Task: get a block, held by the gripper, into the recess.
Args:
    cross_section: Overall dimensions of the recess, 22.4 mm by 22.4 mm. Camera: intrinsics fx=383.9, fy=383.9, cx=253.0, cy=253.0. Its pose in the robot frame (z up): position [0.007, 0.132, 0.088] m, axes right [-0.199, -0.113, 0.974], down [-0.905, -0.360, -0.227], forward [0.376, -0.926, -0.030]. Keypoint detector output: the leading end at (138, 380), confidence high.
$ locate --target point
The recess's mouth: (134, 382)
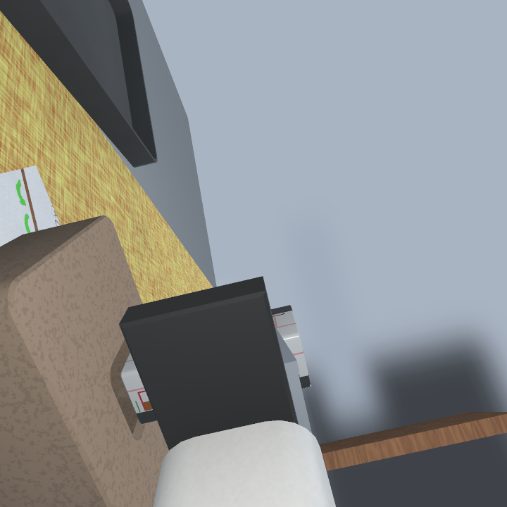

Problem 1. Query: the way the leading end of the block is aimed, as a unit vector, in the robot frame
[0.00, 0.00, -1.00]
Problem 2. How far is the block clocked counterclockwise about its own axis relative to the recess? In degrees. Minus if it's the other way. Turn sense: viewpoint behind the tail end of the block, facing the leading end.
0.0
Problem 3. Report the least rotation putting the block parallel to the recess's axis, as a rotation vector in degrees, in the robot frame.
[0, 0, 0]
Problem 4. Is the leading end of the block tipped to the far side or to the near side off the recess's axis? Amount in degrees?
0.0°
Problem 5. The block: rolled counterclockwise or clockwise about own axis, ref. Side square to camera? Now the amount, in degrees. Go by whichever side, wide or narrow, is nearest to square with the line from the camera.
33.7° counterclockwise
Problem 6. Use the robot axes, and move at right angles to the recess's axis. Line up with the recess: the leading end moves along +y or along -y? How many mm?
0.7 mm -y
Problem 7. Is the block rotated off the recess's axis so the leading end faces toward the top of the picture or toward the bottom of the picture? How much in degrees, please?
0.0°
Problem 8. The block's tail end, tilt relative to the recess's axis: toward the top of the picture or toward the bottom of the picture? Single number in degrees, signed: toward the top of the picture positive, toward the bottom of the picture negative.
0.0
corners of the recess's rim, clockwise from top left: (131, 333), (152, 387), (137, 438), (111, 376)
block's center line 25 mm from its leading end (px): (216, 362)
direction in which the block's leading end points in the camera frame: [-0.97, 0.23, 0.03]
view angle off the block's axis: 68.7°
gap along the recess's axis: 1.5 mm
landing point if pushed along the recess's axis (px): (133, 381)
